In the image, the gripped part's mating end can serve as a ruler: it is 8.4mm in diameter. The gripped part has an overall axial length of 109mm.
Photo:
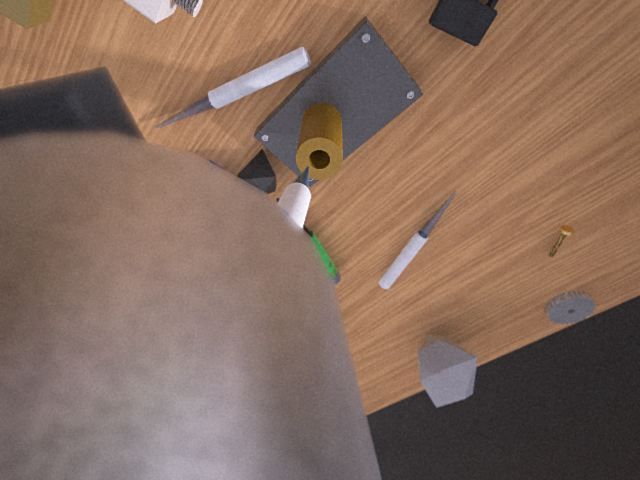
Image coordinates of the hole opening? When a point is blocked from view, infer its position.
(319, 159)
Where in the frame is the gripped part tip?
(307, 168)
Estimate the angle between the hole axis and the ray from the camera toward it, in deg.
28
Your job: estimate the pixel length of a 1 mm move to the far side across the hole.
1.7
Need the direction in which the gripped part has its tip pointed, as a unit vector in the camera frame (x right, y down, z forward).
[0.06, -0.42, 0.90]
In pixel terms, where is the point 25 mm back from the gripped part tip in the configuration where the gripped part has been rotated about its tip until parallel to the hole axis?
(304, 195)
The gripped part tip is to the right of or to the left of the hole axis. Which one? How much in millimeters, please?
5.5 mm left
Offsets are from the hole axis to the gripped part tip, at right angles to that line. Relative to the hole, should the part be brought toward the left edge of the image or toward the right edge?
It should be brought toward the right edge.
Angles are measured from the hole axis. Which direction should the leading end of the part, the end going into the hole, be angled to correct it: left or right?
left
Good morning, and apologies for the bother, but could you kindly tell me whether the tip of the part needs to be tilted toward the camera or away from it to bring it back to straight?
Toward
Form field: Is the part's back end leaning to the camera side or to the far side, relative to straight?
The back end leans 16° to the camera side.
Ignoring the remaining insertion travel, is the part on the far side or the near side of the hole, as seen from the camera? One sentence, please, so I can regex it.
It is on the far side.
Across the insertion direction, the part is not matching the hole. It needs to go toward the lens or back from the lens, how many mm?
Toward the lens, 2.7 mm.
